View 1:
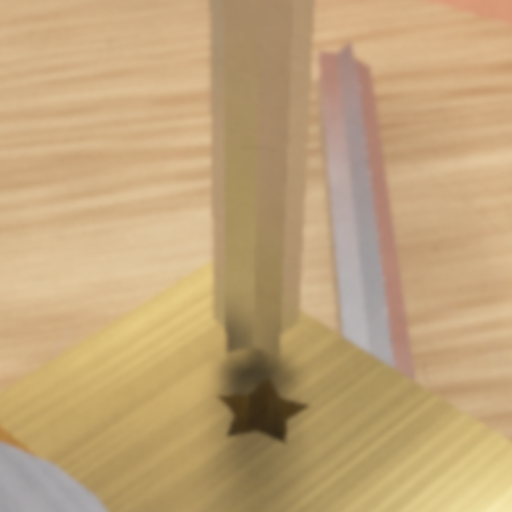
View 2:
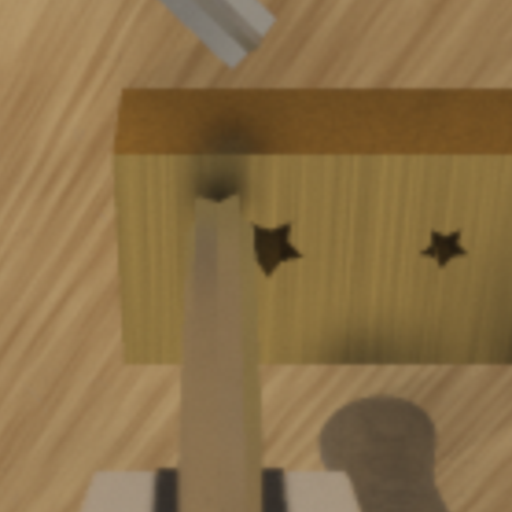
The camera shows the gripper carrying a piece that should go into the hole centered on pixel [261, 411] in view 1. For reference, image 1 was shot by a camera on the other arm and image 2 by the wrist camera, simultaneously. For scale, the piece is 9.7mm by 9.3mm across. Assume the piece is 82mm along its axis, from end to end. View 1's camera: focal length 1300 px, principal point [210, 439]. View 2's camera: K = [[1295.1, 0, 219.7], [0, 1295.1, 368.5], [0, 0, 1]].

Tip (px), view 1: [255, 330]
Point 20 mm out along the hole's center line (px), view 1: [265, 267]
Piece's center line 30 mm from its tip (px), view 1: [259, 94]
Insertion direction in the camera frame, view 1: [0.01, 0.69, 0.72]
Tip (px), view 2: [219, 219]
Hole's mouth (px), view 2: [269, 247]
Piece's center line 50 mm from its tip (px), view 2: [219, 441]
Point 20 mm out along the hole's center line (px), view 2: [273, 323]
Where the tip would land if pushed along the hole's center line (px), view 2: [219, 209]
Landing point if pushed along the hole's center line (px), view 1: [254, 350]
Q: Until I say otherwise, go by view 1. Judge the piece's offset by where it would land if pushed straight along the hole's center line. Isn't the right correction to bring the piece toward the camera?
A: Yes
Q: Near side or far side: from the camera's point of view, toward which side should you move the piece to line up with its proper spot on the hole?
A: Near side
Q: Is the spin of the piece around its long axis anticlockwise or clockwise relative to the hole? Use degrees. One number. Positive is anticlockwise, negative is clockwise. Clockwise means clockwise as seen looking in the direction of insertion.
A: 4
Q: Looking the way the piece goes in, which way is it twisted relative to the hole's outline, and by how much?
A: Counterclockwise, 4°
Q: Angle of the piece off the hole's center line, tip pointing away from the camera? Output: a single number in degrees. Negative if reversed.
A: 0
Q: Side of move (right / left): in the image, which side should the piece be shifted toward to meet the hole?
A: Right
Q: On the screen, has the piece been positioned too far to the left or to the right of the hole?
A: It has been positioned too far to the left.
